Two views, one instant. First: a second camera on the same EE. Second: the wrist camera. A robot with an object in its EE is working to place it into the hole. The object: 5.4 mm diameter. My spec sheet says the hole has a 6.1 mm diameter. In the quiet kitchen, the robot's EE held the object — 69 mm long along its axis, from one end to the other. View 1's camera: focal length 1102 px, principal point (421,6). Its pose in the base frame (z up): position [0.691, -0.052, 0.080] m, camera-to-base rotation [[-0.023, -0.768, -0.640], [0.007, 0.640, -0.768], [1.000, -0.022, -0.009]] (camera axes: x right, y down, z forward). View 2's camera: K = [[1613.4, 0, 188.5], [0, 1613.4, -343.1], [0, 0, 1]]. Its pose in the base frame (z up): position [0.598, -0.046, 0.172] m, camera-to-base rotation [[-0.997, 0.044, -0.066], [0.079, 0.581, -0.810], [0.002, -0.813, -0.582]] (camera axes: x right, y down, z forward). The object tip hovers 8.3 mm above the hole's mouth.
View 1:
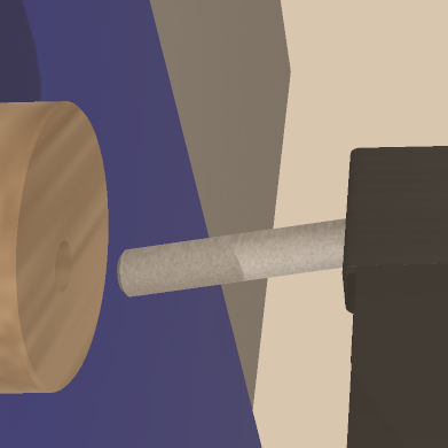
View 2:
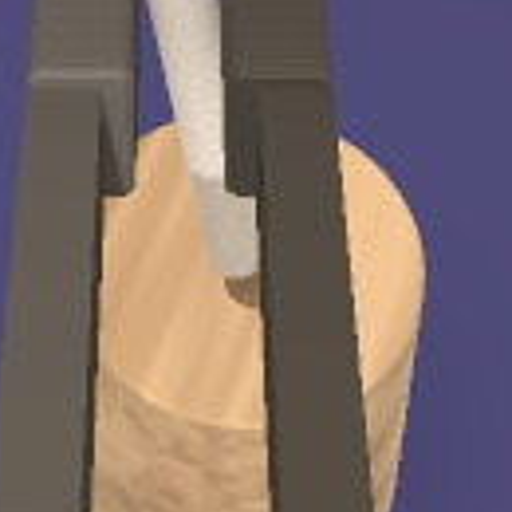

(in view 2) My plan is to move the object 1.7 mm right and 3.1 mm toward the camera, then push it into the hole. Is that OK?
Not yet. That move goes the wrong way. Tilt the object's tail end 9° right, pivoting on its tip. Shift the object 1.7 mm right and 3.1 mm away from the camera. Then push it straight in.
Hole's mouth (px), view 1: (63,266)
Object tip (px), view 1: (124,273)
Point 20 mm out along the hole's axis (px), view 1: (230,262)
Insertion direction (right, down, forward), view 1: [-1.00, 0.02, 0.01]
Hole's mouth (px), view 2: (256,279)
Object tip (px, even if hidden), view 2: (238,255)
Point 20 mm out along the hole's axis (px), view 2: (262,144)
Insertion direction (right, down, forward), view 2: [0.00, 0.81, 0.58]
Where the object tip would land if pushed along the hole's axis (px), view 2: (237,308)
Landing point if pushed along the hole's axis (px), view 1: (53,275)
